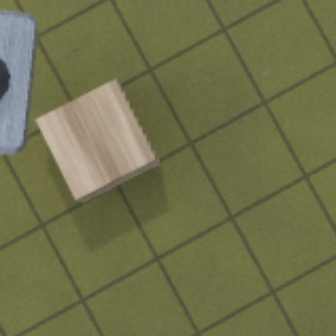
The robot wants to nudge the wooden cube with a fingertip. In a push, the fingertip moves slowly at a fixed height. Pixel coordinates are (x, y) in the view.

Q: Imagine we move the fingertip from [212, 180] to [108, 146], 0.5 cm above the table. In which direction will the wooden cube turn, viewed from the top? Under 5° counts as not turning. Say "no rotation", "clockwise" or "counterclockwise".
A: no rotation
